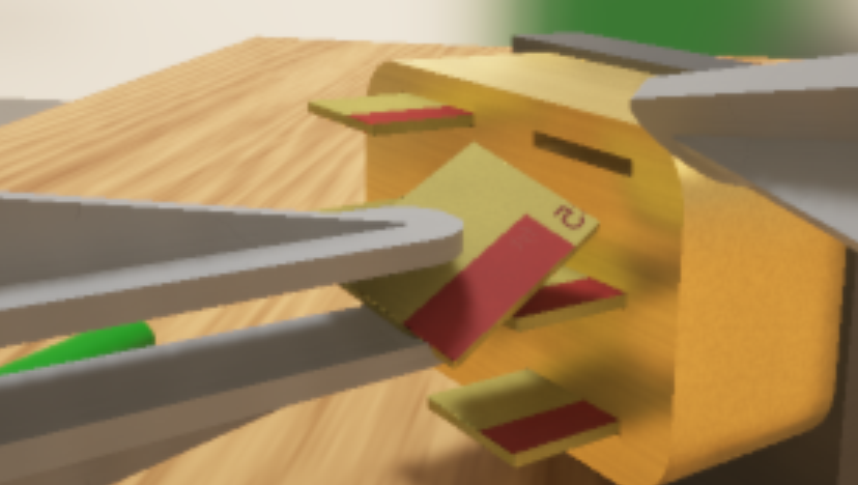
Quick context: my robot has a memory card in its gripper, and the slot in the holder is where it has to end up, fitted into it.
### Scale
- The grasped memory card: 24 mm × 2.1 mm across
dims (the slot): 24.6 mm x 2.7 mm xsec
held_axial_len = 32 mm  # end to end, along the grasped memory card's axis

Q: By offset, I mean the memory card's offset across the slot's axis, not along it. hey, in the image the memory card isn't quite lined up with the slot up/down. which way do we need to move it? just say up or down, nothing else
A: up
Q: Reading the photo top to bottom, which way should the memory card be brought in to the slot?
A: Toward the top
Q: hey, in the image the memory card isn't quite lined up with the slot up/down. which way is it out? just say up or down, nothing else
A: down
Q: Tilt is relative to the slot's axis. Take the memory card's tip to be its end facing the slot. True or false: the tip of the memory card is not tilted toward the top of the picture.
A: False
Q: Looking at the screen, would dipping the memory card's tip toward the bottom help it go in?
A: Yes
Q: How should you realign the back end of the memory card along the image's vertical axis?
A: Tilt it up
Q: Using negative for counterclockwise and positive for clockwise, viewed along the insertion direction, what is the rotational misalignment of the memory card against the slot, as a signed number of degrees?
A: +27°
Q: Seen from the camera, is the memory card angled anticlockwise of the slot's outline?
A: No
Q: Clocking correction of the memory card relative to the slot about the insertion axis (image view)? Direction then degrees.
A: CCW 27 deg
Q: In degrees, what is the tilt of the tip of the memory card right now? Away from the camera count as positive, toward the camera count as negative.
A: +5°
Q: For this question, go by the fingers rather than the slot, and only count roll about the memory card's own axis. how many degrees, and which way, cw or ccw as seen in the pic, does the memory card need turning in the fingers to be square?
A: 24° ccw
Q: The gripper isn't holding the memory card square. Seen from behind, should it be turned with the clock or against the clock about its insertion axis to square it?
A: It should be turned against the clock.
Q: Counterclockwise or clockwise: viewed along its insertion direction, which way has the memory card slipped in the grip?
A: It has slipped clockwise in the grip.
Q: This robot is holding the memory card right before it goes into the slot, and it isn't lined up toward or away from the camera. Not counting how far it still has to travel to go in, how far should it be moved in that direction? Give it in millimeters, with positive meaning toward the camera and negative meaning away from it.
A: +1 mm
